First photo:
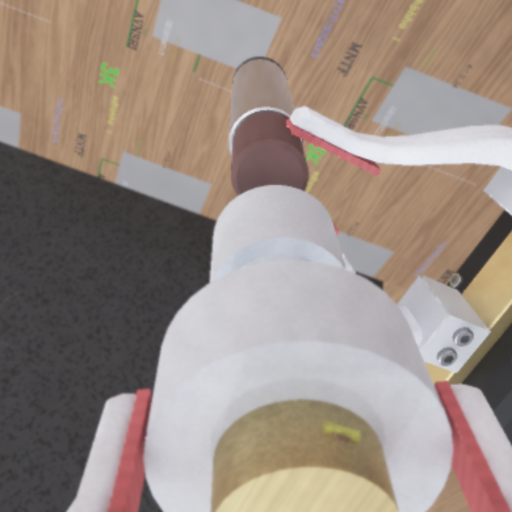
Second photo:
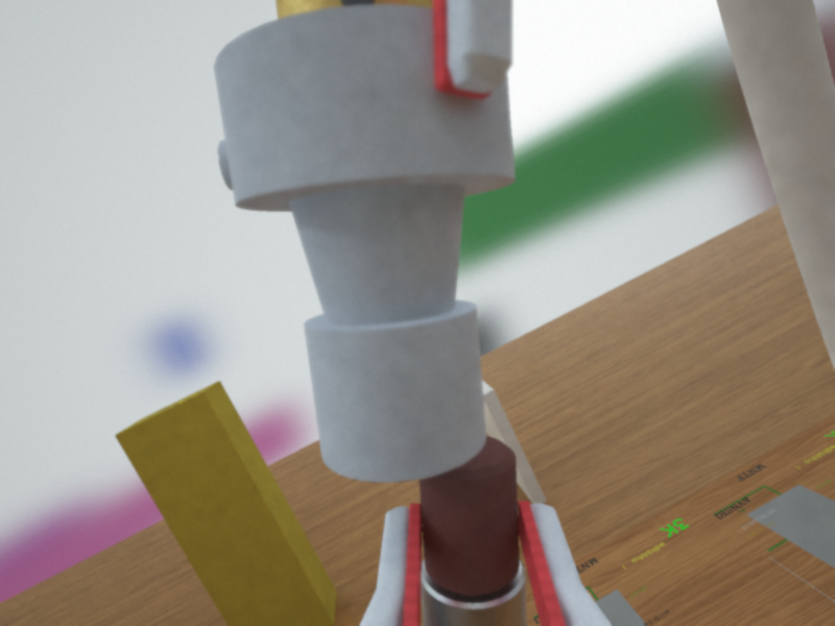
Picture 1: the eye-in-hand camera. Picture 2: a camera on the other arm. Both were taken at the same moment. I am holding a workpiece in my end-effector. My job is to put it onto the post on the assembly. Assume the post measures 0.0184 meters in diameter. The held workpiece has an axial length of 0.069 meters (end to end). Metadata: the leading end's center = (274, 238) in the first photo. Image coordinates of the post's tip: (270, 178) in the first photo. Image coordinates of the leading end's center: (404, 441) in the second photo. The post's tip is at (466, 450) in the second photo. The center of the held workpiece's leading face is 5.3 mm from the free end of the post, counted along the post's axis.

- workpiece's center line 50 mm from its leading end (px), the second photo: (372, 138)
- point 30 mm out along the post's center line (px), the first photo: (277, 241)
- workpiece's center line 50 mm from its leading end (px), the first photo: (292, 410)
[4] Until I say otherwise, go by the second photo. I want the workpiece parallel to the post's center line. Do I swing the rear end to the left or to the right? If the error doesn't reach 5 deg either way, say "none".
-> none
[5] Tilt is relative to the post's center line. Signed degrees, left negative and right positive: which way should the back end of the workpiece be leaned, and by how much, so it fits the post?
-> +2°
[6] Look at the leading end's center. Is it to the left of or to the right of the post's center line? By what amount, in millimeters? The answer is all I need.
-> left, 11.0 mm
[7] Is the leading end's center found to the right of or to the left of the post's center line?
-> left
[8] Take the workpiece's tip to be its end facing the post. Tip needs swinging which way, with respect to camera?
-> Toward the camera.
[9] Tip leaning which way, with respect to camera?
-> Away from the camera.
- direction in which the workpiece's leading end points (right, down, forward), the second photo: [0.09, 0.98, 0.16]
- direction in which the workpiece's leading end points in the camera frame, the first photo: [-0.01, -0.38, 0.92]
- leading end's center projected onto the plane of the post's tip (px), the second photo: (406, 470)
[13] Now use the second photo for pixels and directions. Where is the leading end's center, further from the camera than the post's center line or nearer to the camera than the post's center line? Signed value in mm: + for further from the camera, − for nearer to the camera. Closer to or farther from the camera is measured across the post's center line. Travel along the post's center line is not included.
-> -7.0
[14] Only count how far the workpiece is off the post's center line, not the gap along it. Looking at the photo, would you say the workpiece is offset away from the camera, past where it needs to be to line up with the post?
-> No
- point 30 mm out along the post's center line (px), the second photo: (458, 291)
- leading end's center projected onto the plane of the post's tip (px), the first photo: (272, 228)
